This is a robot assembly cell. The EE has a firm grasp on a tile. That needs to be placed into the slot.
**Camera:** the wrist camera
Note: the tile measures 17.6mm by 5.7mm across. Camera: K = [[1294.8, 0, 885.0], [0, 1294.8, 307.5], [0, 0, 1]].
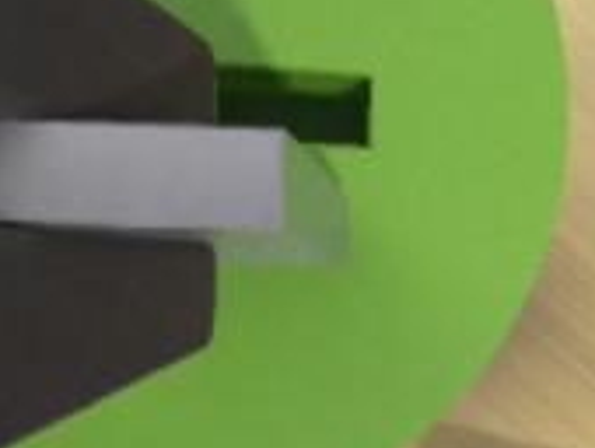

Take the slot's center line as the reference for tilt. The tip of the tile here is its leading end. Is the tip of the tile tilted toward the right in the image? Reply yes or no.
yes
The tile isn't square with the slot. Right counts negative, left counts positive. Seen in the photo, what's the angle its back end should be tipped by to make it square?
-2°
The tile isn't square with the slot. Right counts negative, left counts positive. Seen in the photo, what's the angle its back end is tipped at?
2°
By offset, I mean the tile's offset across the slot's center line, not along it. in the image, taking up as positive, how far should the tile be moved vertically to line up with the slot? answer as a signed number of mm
+10.9 mm
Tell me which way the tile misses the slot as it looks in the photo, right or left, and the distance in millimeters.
Left, 1.3 millimeters
